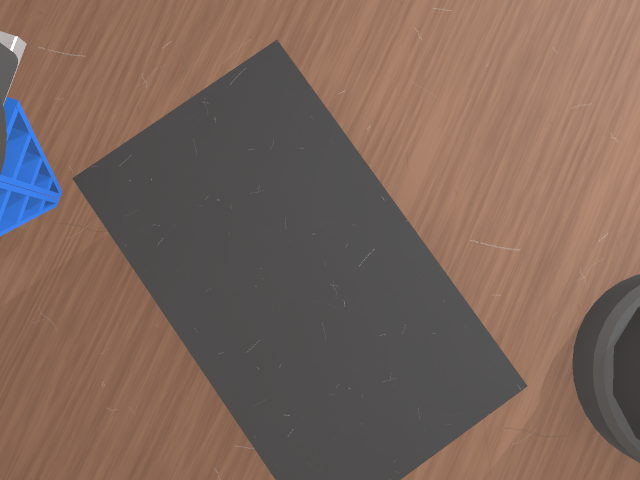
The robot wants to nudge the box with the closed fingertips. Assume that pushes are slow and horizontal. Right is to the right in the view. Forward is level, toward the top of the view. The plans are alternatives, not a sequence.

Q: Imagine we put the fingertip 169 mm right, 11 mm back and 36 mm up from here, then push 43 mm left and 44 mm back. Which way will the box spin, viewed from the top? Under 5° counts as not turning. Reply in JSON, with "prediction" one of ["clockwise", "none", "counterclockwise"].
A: {"prediction": "clockwise"}

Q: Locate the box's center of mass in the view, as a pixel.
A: (300, 279)

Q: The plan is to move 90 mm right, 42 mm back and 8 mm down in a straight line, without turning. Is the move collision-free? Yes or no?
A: No
